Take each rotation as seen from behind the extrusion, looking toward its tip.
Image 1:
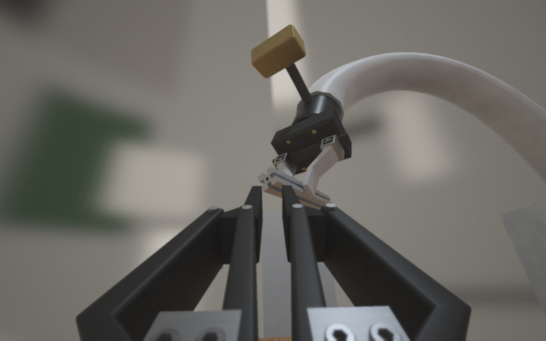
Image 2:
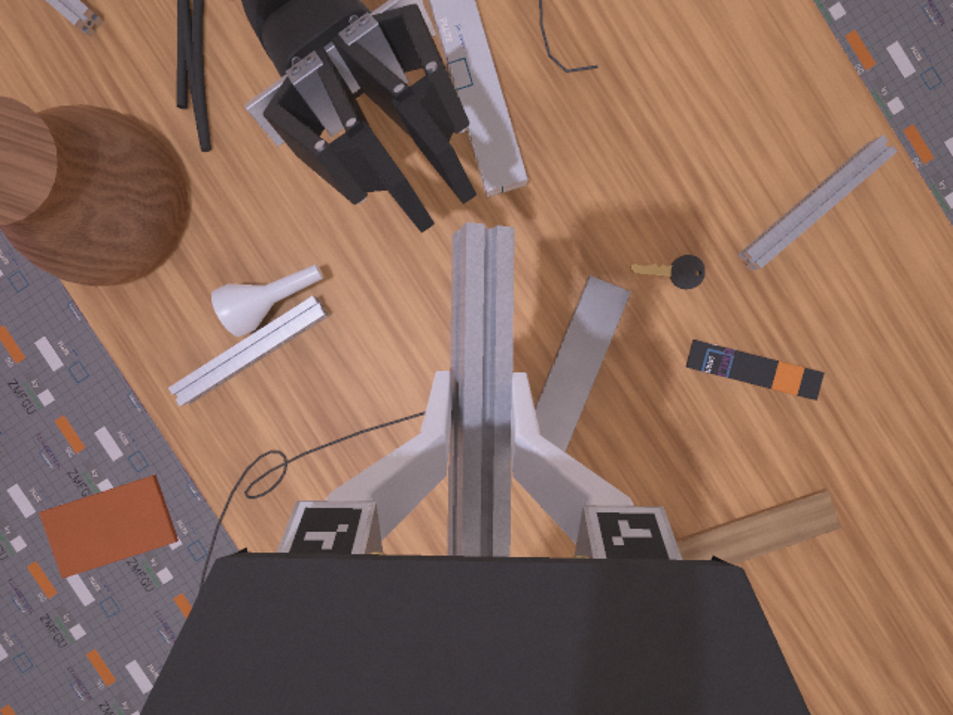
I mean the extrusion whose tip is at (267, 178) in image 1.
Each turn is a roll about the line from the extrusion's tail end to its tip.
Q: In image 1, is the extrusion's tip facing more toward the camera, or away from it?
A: toward
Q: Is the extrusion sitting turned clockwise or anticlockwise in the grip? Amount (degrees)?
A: 19° clockwise
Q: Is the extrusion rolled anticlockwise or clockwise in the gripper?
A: clockwise
